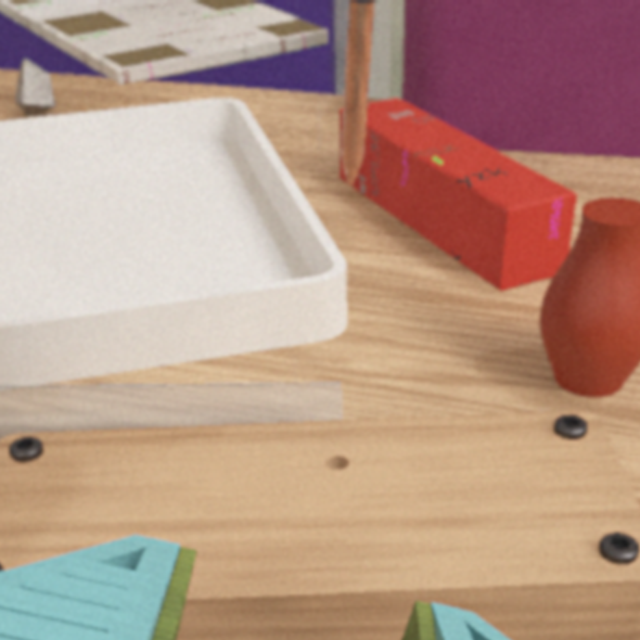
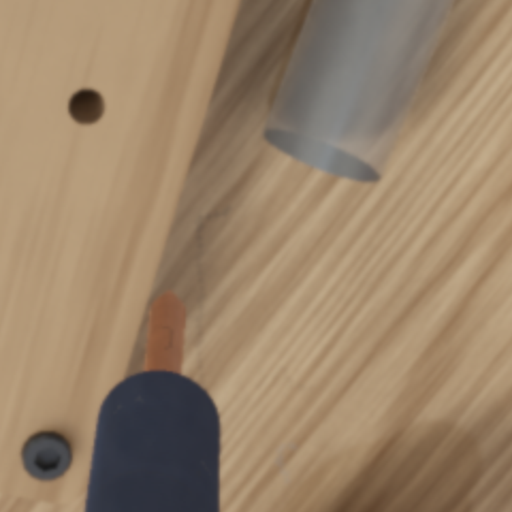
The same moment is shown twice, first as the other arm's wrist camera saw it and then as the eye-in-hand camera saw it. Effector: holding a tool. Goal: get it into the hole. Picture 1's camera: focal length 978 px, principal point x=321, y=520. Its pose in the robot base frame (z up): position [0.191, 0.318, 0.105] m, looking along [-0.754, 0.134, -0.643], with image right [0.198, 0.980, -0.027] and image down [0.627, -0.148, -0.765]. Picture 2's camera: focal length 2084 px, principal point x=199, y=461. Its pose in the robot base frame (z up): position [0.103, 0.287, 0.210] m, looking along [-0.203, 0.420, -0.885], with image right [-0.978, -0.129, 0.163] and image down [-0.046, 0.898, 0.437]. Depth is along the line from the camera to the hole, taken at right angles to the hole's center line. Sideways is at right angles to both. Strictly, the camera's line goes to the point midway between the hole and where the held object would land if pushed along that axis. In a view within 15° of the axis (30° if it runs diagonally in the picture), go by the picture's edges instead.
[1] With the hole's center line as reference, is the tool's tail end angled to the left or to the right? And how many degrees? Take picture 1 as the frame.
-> 4 degrees right

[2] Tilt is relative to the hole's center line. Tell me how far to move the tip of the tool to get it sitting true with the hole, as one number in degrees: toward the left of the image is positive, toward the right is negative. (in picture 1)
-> -4°

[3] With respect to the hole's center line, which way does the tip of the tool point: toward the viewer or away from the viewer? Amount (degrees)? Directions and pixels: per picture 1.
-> 10 degrees away

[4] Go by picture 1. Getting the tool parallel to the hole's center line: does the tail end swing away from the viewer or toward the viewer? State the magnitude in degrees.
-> 10 degrees away

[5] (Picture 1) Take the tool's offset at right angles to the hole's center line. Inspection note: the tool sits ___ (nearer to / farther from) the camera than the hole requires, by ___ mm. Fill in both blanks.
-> Farther from, 2.7 mm

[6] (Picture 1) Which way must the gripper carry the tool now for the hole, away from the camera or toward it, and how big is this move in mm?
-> Toward the camera, 2.7 mm.

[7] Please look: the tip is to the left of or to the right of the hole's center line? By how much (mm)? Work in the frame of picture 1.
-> 2.3 mm right

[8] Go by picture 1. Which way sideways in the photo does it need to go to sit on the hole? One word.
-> left
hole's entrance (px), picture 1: x=337, y=462
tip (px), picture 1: x=350, y=186
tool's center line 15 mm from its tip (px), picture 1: x=357, y=66
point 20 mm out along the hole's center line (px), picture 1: x=335, y=345
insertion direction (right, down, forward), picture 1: [0.03, 0.77, 0.64]
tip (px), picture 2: x=169, y=292
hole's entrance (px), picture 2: x=86, y=106
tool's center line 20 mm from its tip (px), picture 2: x=161, y=397
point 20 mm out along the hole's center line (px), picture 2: x=113, y=172
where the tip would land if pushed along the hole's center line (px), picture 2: x=105, y=136
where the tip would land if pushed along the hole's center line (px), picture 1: x=352, y=452
